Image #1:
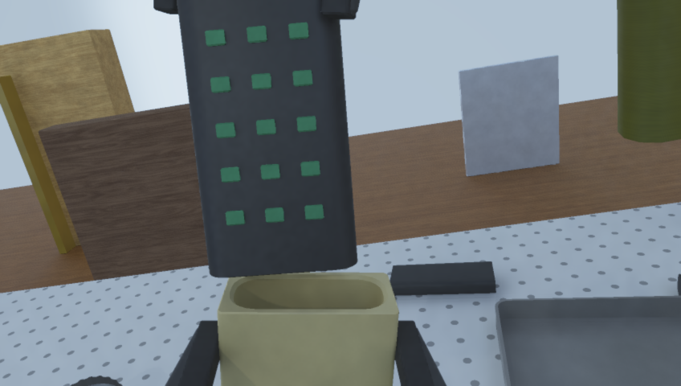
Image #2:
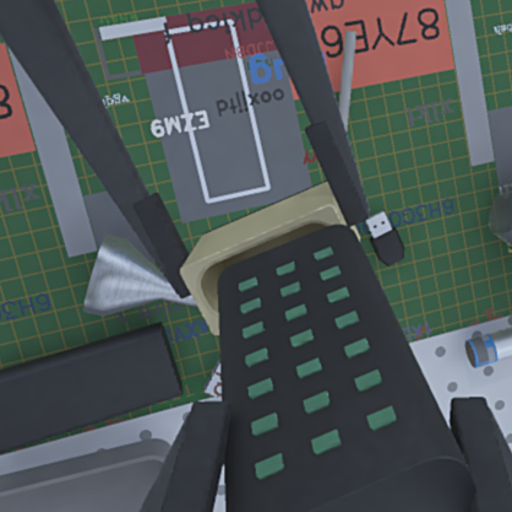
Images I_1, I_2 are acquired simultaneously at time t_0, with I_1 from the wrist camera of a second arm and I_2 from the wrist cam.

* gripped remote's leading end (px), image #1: [284, 265]
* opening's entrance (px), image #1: [309, 290]
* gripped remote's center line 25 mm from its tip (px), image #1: [276, 182]
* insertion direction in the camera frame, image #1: [-0.04, 0.95, 0.31]
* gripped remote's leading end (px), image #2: [290, 268]
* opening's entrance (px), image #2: [272, 271]
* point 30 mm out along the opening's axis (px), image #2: [262, 308]
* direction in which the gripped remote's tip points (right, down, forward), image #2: [-0.23, -0.37, 0.90]
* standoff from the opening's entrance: 9.1 mm
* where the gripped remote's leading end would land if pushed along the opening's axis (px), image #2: [292, 258]
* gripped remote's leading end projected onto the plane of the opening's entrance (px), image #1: [284, 292]
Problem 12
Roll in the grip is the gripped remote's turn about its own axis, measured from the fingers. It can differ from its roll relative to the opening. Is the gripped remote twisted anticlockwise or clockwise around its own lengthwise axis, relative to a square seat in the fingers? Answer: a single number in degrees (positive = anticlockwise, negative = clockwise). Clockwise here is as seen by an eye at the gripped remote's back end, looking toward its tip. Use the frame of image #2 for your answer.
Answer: +20
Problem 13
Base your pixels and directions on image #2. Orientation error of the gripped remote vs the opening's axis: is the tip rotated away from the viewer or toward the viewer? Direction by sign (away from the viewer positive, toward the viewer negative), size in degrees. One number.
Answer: -5
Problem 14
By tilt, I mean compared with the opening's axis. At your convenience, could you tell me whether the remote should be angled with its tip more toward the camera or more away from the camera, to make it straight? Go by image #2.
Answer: Away
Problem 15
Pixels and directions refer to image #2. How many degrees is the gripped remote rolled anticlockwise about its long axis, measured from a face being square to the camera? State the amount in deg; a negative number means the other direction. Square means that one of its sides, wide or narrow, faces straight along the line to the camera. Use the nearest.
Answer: +9
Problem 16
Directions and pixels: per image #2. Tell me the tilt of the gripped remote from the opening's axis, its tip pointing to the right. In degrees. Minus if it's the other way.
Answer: -11
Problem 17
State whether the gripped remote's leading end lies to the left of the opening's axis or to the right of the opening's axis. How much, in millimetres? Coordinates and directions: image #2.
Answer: right, 5.2 mm
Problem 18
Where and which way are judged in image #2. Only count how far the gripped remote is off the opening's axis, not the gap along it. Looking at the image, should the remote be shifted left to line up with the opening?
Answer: Yes
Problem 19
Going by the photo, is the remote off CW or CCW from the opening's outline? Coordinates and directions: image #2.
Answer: It's off 4° CW.
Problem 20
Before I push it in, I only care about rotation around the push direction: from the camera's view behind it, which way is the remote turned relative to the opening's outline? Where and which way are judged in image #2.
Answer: Clockwise
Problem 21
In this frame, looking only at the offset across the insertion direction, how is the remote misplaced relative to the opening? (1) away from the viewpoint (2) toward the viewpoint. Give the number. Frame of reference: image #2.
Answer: 2
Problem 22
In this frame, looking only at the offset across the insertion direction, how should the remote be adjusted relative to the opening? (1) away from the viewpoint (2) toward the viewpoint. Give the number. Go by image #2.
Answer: 1
